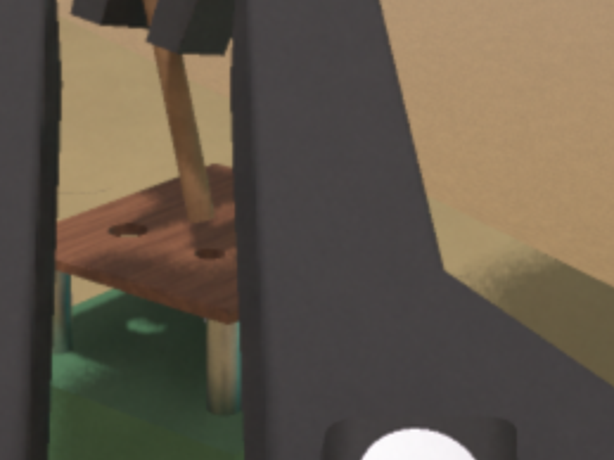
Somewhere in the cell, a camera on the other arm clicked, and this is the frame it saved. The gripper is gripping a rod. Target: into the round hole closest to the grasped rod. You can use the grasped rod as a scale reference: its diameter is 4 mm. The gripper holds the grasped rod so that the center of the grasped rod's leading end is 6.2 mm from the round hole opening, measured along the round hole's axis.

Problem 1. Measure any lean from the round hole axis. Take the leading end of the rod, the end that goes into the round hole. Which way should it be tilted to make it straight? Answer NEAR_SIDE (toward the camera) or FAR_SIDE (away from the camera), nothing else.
FAR_SIDE
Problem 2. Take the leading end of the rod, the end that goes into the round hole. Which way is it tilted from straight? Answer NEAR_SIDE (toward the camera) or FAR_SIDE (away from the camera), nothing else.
NEAR_SIDE
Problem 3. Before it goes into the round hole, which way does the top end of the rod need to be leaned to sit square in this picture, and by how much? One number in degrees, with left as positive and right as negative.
-11°
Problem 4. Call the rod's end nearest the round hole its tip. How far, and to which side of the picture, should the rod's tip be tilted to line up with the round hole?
11° to the left
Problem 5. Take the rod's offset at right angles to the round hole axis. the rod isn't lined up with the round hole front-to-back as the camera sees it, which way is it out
forward, toward the camera
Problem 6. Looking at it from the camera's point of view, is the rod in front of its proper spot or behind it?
front
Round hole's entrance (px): x=210, y=253
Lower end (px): x=201, y=218
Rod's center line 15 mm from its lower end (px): x=181, y=119
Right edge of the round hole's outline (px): x=225, y=253
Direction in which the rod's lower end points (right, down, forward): [0.20, 0.97, 0.12]
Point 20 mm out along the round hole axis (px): x=208, y=124
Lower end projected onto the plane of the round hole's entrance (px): x=202, y=258
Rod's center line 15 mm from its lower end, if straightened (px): x=200, y=120
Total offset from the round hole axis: 2.2 mm
